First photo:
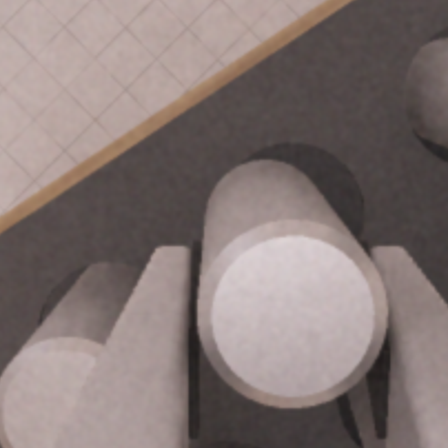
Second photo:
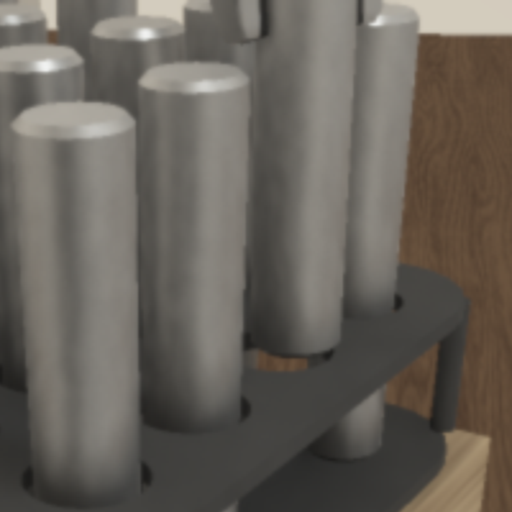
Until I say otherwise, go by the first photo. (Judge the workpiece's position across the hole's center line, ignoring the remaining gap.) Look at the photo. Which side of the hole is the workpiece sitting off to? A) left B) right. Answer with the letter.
A
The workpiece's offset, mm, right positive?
-3.4 mm
